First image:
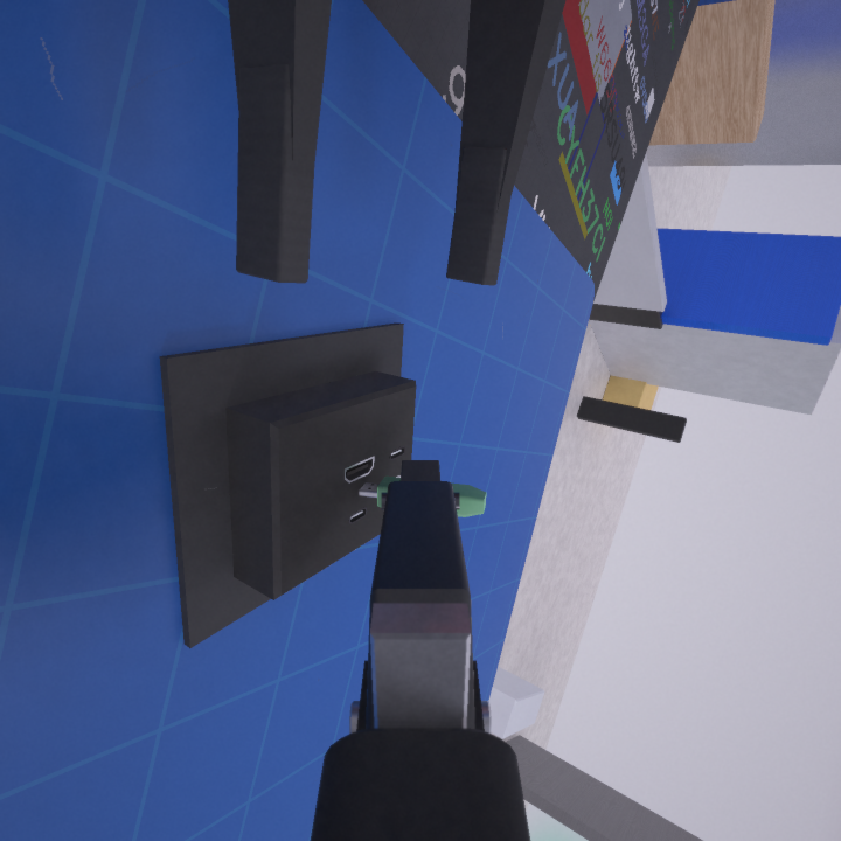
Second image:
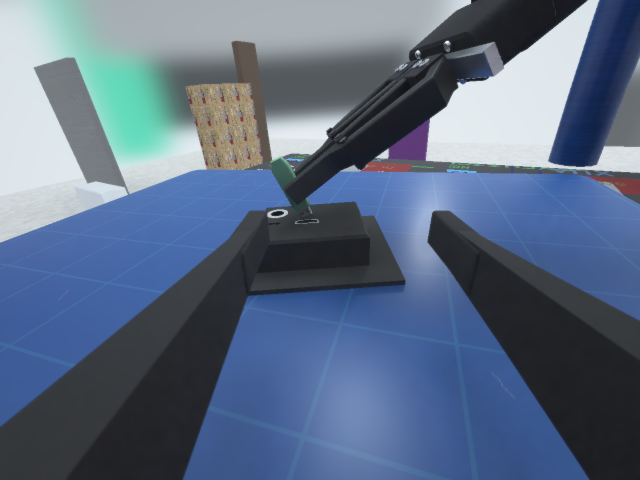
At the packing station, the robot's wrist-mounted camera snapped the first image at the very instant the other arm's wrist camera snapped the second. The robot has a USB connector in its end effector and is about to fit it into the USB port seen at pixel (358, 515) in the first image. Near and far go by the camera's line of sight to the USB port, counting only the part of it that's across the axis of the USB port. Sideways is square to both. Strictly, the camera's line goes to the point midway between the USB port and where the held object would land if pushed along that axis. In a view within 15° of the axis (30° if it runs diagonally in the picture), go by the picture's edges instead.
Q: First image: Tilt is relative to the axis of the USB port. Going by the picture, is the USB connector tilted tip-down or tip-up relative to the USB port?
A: tip-down
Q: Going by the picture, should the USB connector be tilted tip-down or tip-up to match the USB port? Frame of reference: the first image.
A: tip-up
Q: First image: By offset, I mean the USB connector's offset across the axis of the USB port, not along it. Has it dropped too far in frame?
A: No
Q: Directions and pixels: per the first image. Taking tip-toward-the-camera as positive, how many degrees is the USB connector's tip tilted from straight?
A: 17 degrees
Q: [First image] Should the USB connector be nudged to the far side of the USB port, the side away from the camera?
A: Yes
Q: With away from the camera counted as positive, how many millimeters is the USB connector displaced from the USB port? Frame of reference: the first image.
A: -6.2 mm
